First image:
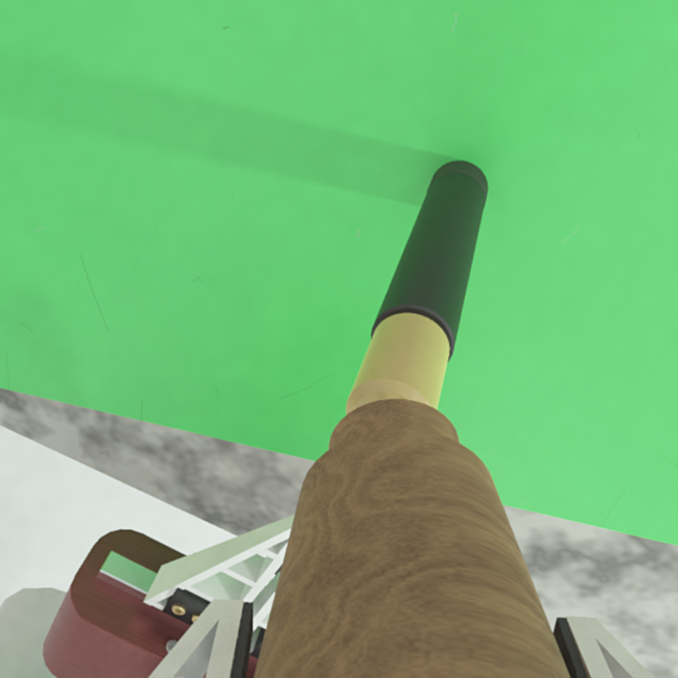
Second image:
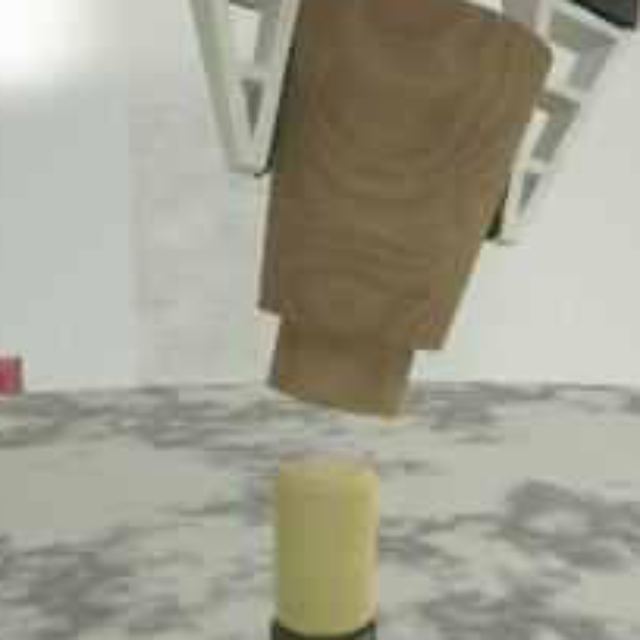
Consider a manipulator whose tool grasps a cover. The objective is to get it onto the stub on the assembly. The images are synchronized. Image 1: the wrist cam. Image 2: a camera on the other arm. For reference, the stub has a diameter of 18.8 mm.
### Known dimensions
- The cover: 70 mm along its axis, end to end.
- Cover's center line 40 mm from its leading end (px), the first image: (405, 641)
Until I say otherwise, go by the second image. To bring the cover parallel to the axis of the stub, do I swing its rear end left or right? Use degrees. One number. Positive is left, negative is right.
13
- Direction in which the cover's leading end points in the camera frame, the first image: [0.02, -0.58, 0.82]
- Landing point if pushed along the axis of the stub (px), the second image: (332, 460)
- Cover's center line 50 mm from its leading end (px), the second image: (396, 133)
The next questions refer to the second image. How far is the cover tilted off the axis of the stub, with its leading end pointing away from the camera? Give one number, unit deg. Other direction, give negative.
-4
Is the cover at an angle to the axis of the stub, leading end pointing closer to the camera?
Yes
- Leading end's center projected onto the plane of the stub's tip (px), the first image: (404, 410)
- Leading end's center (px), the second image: (332, 399)
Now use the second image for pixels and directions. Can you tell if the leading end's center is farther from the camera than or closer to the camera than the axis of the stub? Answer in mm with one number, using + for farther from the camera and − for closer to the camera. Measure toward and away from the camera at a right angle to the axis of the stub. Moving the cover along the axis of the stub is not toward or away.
4.6
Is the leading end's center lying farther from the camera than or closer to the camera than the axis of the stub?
Farther
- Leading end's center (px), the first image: (393, 447)
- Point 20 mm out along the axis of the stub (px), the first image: (367, 488)
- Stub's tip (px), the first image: (387, 421)
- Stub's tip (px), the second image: (324, 467)
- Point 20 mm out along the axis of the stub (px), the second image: (325, 358)
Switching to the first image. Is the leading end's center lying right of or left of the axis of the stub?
Right
